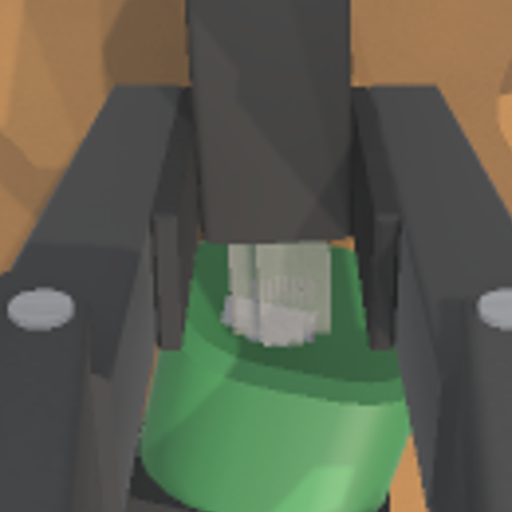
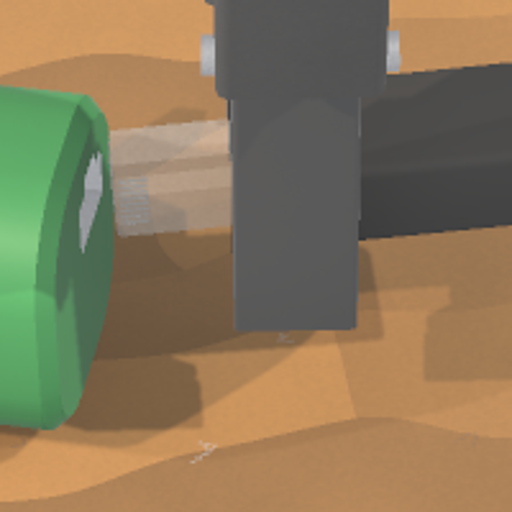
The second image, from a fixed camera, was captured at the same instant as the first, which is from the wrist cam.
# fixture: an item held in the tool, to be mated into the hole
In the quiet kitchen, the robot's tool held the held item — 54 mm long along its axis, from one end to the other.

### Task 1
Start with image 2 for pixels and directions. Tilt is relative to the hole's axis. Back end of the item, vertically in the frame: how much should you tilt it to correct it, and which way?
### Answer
12°, down
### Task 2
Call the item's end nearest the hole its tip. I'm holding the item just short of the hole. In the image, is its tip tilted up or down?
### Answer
Down
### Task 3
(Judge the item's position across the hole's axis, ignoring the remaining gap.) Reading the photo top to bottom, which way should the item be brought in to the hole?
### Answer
Toward the bottom
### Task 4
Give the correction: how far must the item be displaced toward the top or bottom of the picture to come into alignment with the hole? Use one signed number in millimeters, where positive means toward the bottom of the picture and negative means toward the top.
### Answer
+2.5 mm
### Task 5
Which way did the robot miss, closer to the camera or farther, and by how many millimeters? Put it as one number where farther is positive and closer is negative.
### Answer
-3.9 mm
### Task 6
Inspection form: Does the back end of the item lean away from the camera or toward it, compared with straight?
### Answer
The back end leans 8° away from the camera.
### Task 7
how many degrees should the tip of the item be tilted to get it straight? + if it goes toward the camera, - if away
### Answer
-8°
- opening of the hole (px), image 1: x=270, y=318
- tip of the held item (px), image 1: x=283, y=319
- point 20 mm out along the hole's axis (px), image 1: x=305, y=184
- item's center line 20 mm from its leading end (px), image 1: x=276, y=180
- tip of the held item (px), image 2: x=112, y=183
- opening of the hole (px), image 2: x=90, y=201
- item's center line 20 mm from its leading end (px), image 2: x=278, y=167
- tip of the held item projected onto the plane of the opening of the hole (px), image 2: x=87, y=180
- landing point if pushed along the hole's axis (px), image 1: x=277, y=339
